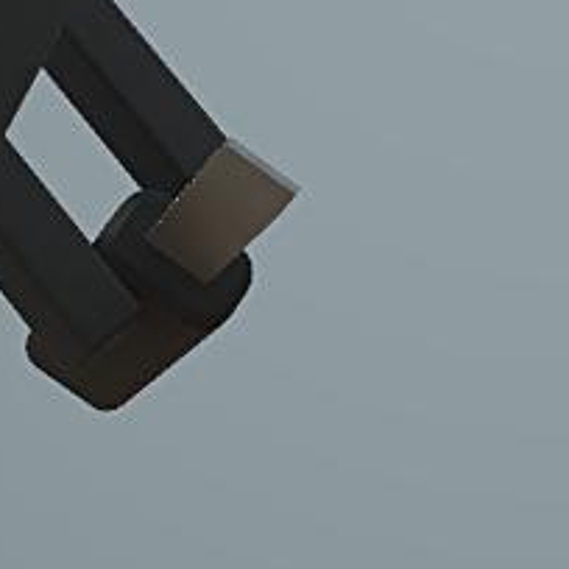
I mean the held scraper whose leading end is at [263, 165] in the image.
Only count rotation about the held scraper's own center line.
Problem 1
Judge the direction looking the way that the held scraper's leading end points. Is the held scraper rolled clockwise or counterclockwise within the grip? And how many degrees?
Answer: 15° clockwise

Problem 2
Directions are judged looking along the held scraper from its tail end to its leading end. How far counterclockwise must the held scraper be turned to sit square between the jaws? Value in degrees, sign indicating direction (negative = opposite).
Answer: 15

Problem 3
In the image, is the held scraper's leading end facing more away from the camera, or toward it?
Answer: Toward
